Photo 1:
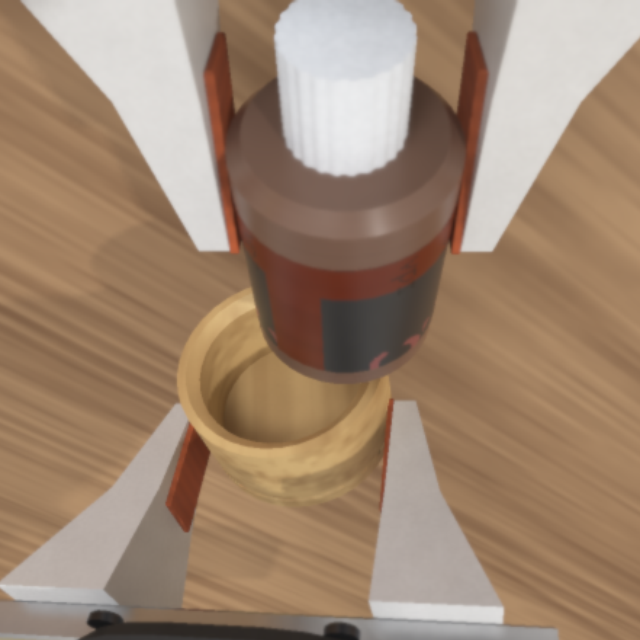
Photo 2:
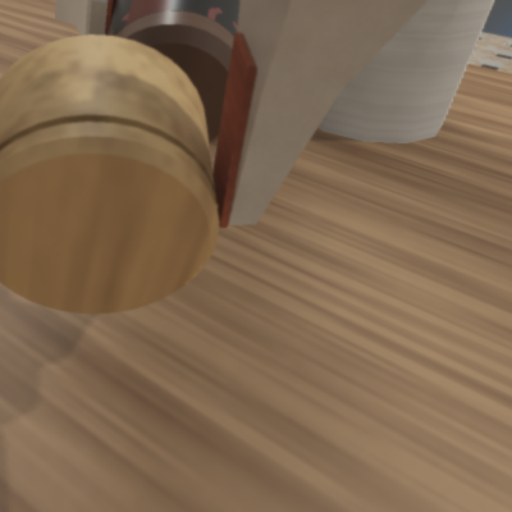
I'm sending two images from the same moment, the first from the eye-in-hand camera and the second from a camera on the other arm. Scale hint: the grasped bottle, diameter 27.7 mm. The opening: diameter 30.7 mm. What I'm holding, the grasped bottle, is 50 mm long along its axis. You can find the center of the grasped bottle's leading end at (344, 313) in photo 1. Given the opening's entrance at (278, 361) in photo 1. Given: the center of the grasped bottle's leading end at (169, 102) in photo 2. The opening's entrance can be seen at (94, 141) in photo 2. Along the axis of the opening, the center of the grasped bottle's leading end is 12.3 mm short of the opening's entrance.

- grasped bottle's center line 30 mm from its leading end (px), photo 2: (184, 4)

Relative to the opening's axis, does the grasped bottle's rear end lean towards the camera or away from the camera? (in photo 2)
towards

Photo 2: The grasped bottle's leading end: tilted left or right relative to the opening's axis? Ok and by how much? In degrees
left, 9 degrees

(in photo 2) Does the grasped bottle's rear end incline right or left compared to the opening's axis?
right

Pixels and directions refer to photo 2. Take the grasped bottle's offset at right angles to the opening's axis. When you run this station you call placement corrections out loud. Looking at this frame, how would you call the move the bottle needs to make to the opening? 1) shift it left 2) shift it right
1
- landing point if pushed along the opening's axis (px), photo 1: (354, 355)
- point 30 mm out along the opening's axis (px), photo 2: (96, 41)

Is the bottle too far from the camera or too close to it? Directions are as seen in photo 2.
Too far from the camera, by 2 mm.
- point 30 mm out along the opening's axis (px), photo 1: (232, 246)
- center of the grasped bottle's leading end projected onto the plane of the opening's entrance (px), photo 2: (173, 146)

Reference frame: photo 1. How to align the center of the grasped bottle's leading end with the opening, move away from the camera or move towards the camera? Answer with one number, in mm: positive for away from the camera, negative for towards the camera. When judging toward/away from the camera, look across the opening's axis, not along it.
4

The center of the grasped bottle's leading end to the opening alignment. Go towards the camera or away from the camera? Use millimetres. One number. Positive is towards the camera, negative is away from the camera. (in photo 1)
-4
